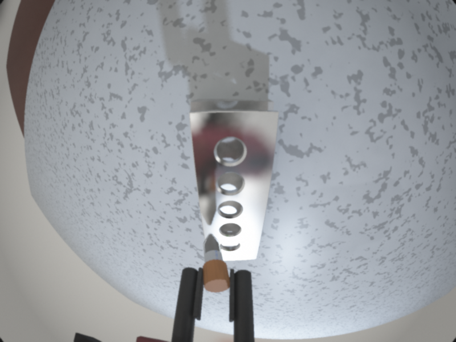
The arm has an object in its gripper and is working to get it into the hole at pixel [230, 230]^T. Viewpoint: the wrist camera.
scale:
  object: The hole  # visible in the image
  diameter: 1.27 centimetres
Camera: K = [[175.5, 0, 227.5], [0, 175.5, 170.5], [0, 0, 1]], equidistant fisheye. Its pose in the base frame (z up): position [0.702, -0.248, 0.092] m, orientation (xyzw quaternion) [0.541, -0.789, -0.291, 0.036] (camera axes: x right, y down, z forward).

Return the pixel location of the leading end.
[210, 234]
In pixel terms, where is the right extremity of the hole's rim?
[240, 230]
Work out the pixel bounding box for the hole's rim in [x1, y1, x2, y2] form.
[220, 223, 240, 236]
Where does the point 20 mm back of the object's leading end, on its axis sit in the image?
[213, 258]
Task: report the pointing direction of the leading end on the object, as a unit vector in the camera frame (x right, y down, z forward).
[-0.16, -0.36, 0.92]
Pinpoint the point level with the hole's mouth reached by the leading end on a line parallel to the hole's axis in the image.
[210, 229]
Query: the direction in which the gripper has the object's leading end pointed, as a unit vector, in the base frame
[0.02, 0.44, -0.90]
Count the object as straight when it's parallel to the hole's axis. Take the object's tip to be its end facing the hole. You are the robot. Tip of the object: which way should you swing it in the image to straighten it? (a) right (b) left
a
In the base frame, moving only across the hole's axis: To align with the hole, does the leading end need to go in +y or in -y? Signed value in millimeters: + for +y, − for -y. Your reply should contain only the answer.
-10.3
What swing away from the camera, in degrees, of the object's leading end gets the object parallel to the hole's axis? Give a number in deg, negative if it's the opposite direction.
-10
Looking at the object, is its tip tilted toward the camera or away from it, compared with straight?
away
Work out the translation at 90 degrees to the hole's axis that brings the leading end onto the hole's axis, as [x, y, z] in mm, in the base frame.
[-5.8, -10.3, -3.5]
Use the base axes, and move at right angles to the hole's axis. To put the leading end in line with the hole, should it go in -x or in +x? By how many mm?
5.8 mm -x
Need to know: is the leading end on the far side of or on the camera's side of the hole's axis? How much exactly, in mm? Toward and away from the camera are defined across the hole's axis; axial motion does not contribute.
0.5 mm to the camera's side
